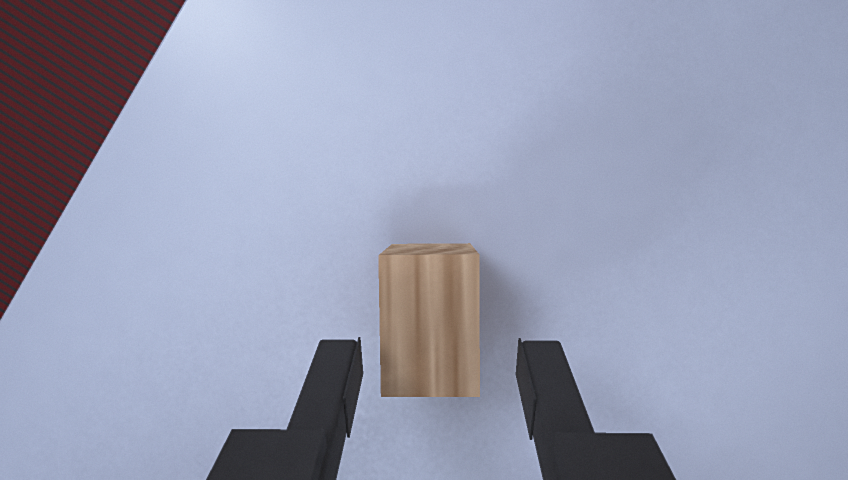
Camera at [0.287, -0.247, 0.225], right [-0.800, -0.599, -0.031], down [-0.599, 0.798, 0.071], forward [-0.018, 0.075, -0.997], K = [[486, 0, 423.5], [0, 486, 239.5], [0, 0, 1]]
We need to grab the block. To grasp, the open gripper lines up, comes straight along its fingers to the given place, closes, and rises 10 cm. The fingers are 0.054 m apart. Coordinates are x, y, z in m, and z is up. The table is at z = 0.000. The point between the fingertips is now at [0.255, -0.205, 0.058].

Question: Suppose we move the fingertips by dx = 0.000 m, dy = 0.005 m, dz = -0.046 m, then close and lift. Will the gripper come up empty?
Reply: No.

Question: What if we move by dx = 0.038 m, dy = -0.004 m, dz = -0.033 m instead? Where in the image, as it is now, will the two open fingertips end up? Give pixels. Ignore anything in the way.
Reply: [307, 268] and [437, 268]

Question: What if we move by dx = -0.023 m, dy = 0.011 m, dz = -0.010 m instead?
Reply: [399, 406] and [544, 407]
